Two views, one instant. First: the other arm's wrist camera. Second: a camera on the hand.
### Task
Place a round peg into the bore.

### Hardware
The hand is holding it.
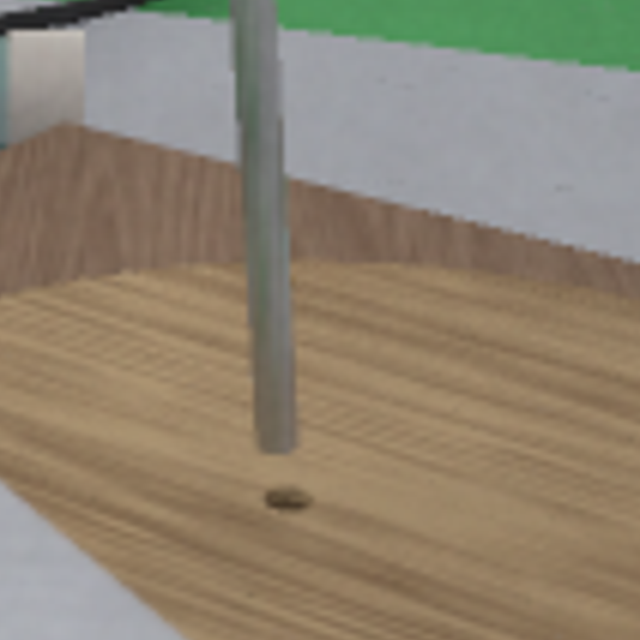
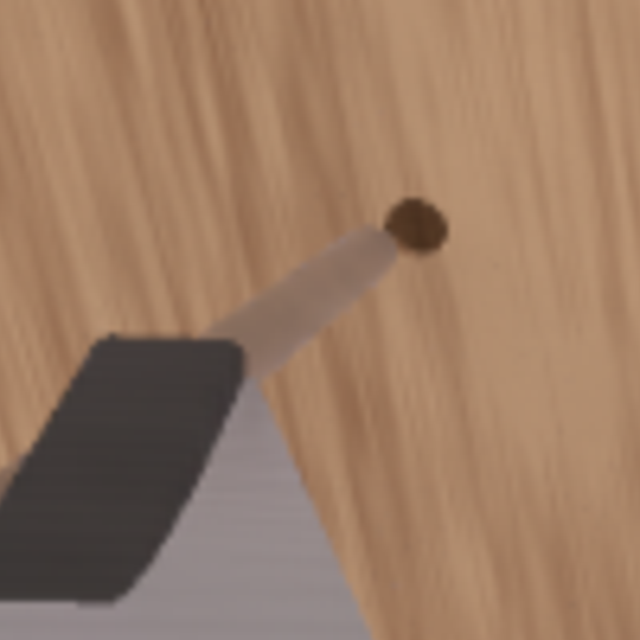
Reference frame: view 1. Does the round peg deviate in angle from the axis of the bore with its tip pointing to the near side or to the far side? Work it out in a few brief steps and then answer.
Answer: If it were straight, the round peg would be seen about 62° from end-on
It's seen about 68° from end-on
Its rear end leans 68 - 62 = 6° to the far side, so its tip points to the near side
Final answer: Near side
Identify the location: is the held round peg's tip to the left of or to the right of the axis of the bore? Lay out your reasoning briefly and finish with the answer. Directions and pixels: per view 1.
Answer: Tip at (277, 446), bore at (288, 499)
Gap along the axis ≈ 6.8 mm
Pushed straight in, it lands at (274, 506)
Its miss has a component of 14.1 px left
Scale that way ≈ 10.05 px/mm
Offset = 14.1 / 10.05 = 1.4 mm
Final answer: Left
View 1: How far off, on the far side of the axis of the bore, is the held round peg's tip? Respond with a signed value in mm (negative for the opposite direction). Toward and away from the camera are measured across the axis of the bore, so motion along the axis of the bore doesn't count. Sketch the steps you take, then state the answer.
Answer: View 1: tip at (277, 446), bore at (288, 499)
View 2: tip at (369, 252), bore at (416, 228)
Let g be the gap along the axis, d the offset away from view 1's camera, and s the offset to the right in view 1
s ≈ -1.4 mm
In view 1 it looks 5.2 mm out along the axis: 0.87 g + 0.49 d = 5.2
In view 2 it looks 3.6 mm out along the axis: 0.38 g - 0.88 d + 0.3 s = 3.6
Solving: g = 6.9 mm, d = -1.6 mm
Final answer: -1.6
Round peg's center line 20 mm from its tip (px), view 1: (267, 256)
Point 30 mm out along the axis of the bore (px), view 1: (306, 227)
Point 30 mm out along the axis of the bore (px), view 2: (312, 374)
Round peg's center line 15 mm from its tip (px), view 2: (316, 293)
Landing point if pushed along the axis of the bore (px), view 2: (390, 225)
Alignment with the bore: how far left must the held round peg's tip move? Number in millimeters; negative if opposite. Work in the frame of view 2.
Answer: -2.1
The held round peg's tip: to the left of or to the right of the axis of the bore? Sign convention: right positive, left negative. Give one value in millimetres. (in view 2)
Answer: -2.1
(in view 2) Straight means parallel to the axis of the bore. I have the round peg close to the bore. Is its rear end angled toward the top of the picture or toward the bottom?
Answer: Top
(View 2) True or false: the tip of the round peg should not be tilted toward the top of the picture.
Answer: False
